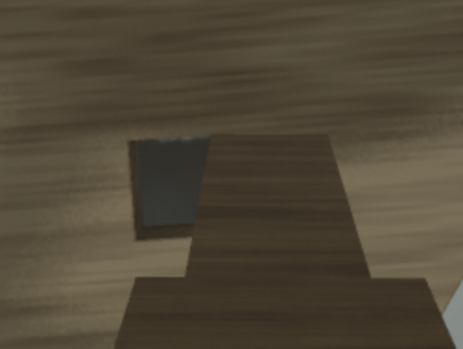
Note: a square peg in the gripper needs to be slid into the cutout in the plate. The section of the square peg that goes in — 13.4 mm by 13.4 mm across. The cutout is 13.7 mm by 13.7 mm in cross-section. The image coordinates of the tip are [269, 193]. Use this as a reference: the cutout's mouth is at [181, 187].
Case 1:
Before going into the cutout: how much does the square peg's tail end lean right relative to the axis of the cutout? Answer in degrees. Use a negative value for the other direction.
3.0
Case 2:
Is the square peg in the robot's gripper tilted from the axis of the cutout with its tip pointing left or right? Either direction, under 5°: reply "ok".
ok
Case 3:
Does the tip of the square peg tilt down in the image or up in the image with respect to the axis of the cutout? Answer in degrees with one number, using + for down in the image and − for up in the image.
0.1
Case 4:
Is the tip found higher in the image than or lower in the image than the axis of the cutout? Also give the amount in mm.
higher, 5.9 mm
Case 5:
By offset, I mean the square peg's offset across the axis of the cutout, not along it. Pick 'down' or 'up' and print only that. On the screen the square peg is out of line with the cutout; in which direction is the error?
up
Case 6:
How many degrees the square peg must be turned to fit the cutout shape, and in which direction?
4.9° counterclockwise
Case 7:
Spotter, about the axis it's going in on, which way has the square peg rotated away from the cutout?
Clockwise
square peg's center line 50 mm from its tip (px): [275, 340]
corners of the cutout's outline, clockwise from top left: [128, 141], [227, 134], [234, 233], [135, 240]
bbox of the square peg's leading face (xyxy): [210, 134, 328, 251]
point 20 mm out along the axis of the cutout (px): [163, 224]
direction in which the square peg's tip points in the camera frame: [-0.02, -0.01, 1.00]
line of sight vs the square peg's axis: 12.8°
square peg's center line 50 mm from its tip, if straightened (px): [241, 340]
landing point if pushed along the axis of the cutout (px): [278, 144]
